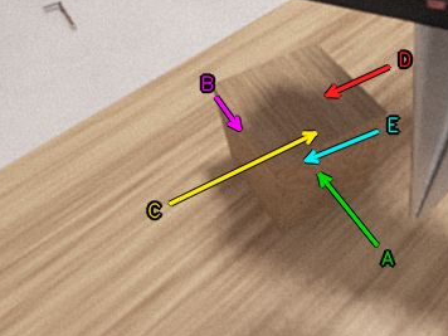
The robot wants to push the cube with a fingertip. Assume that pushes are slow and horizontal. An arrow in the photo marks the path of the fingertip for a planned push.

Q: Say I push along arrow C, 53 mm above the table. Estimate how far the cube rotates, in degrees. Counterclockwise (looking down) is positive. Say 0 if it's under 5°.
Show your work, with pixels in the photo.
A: The push goes from [170, 203] to [315, 133].
In the photo, it goes mostly right.
The center of mass is at [298, 141]. Projected to the push's height, it's at [297, 111].
The push's line passes below the center of mass.
Pushing right, below the center of mass, turns it counterclockwise.
Answer: 34
